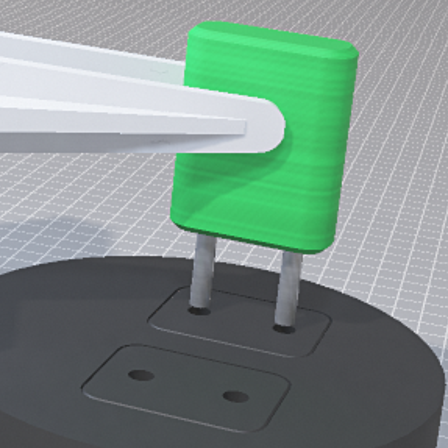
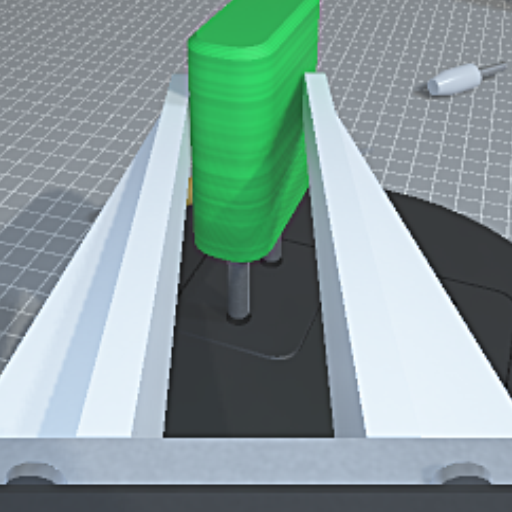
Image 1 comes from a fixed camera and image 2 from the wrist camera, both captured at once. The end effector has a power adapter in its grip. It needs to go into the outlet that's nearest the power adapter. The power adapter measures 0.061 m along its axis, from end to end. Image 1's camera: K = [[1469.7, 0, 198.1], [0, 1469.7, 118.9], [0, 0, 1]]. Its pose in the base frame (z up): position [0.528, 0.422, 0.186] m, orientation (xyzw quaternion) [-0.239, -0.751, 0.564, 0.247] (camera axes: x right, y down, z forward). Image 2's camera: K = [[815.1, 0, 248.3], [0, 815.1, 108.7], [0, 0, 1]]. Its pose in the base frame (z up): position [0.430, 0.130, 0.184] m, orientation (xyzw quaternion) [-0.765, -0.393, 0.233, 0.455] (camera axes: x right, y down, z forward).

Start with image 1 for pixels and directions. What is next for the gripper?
It's lined up and straight, so slide it straight in.

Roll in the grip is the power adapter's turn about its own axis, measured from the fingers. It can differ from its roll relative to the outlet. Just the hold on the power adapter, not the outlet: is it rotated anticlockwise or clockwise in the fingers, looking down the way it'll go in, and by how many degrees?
Clockwise, 21°

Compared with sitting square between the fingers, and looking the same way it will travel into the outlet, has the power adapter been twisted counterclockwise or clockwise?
clockwise
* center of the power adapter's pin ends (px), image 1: [241, 315]
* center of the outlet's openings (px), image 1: [241, 320]
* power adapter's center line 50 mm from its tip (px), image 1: [268, 88]
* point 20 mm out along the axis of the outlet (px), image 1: [251, 231]
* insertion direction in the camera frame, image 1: [-0.10, 0.96, 0.24]
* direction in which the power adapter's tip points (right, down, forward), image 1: [-0.10, 0.96, 0.24]
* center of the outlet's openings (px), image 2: [255, 287]
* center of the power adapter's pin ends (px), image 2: [255, 283]
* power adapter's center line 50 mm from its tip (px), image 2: [257, 69]
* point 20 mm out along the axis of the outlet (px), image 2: [256, 209]
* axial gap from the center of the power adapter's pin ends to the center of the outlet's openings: 1 mm
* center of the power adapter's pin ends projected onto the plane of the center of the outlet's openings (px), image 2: [255, 287]
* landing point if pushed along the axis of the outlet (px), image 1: [241, 319]
